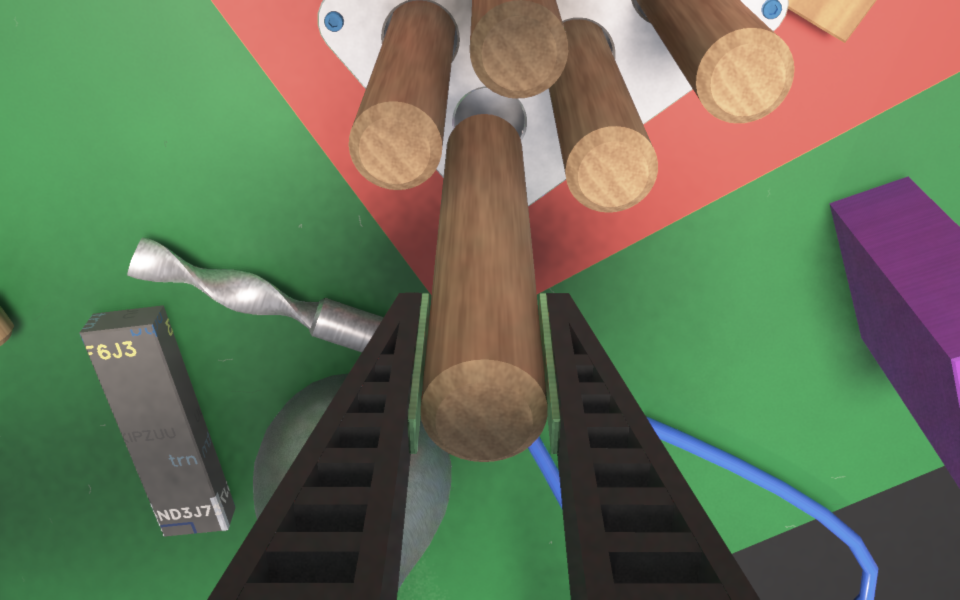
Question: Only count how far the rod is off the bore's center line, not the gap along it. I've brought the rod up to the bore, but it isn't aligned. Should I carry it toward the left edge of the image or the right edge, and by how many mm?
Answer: The right edge, 1 mm

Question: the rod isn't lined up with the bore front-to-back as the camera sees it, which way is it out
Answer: forward, toward the camera

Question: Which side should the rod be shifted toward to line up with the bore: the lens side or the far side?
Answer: the far side

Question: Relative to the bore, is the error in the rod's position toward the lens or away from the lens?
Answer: Toward the lens
